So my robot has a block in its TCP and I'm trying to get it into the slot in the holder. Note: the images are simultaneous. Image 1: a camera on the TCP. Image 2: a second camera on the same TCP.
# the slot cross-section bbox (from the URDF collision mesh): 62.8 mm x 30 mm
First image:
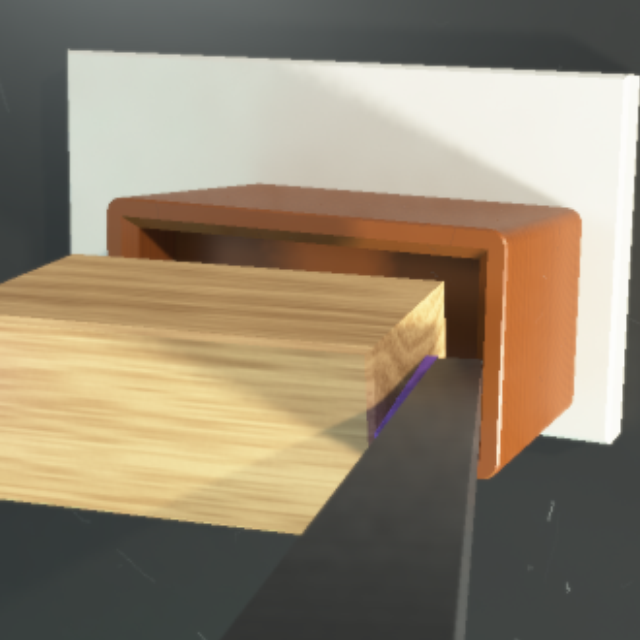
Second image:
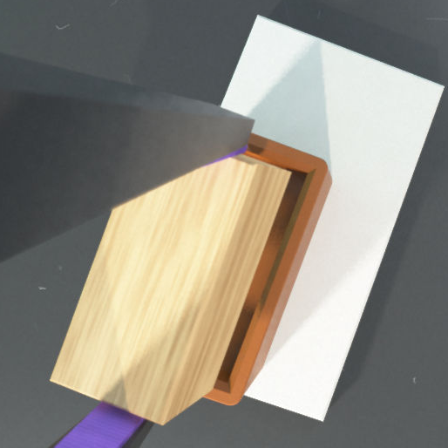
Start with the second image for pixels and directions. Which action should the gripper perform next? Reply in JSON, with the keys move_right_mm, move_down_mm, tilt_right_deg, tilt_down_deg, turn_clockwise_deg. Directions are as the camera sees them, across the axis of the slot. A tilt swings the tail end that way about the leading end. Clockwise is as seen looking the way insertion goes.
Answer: {"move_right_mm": 0.4, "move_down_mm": -0.8, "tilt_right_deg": 9, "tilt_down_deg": -2, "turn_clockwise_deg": 0}
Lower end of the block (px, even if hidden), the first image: [261, 349]
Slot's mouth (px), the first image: [293, 334]
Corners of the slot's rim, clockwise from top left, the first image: [130, 228], [475, 260], [468, 447], [132, 399]
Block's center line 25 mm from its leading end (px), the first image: [170, 416]
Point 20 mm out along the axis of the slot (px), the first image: [219, 360]
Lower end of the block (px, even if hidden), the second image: [205, 262]
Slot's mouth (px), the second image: [216, 258]
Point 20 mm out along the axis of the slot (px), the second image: [198, 260]
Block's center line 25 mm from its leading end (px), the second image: [160, 271]
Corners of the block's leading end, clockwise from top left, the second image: [199, 142], [288, 174], [211, 384], [123, 350]
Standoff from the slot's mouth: 10.6 mm
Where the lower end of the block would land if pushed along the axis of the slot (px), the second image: [214, 261]
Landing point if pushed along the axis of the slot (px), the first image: [298, 335]
